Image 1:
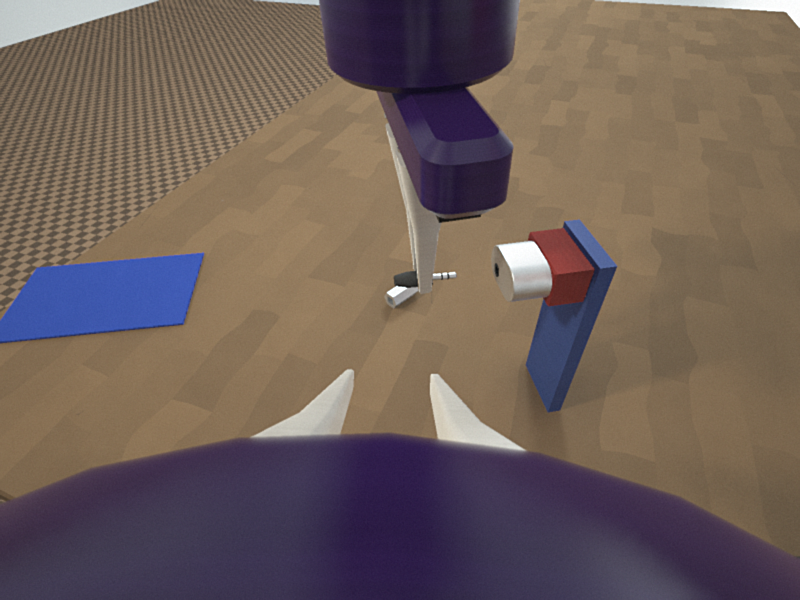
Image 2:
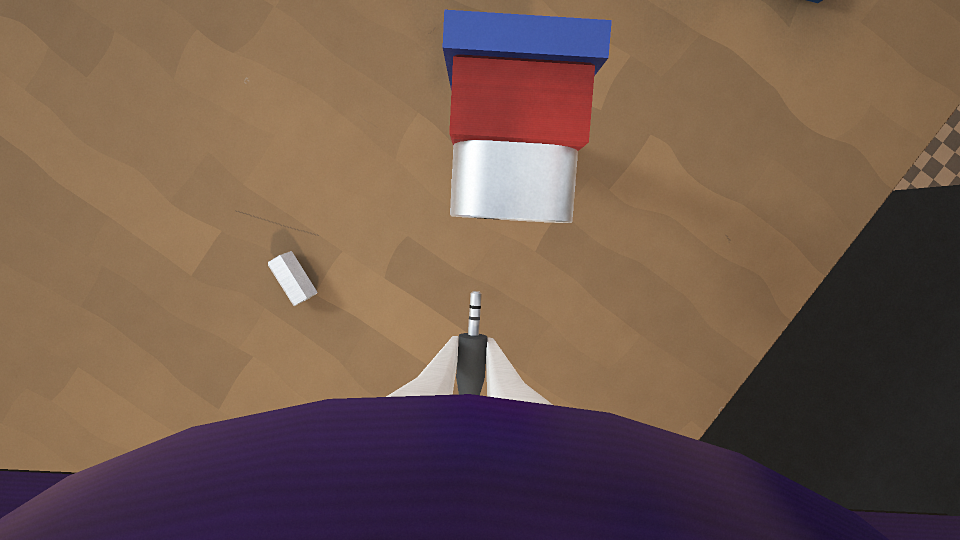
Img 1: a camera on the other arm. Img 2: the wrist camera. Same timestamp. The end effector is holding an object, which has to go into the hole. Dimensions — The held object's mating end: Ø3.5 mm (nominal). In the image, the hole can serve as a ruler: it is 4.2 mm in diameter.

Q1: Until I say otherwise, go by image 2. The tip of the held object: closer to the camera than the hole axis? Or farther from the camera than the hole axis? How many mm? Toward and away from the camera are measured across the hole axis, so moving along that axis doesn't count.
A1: 2 mm farther
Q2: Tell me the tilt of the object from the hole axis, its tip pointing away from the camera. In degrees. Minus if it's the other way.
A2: 2
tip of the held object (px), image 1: (455, 275)
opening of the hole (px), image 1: (496, 270)
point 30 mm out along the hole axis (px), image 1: (444, 276)
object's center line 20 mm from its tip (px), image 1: (420, 278)
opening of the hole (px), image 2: (486, 218)
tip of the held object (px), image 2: (476, 291)
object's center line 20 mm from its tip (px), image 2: (471, 354)
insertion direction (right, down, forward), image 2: [0.06, -0.99, -0.10]
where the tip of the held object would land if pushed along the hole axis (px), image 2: (480, 218)
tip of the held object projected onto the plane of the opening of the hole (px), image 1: (495, 270)
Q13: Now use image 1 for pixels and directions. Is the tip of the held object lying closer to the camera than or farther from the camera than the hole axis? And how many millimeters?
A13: 2 mm farther
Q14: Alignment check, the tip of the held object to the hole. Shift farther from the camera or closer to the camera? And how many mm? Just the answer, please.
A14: 2 mm closer
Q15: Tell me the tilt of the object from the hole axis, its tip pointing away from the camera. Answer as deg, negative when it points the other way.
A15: 1
